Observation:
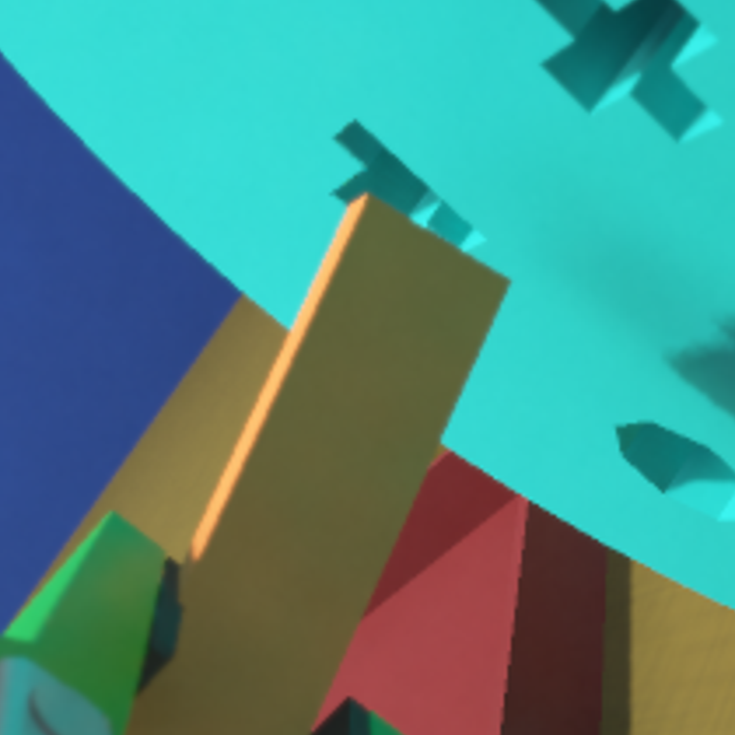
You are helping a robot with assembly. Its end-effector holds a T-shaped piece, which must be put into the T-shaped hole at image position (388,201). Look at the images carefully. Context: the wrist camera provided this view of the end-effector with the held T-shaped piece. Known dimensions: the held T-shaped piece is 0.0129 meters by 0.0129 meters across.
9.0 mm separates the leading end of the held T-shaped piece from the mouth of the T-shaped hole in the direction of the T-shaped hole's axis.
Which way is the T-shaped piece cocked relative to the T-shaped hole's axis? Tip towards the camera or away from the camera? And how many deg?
Towards, 1 deg
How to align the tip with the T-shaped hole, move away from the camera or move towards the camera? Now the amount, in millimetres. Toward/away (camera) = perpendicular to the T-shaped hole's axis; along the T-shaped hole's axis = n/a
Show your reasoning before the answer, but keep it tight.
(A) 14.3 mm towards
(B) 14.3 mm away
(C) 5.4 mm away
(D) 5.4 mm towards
Tip at (407, 255), T-shaped hole at (388, 201)
Gap along the axis ≈ 9.0 mm
Pushed straight in, it lands at (471, 170)
Its miss has a component of 75.5 px towards the camera
Scale that way ≈ 5.27 px/mm
Offset = 75.5 / 5.27 = 14.3 mm
Answer: B
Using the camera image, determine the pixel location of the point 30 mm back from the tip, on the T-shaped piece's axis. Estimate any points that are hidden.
(248, 601)
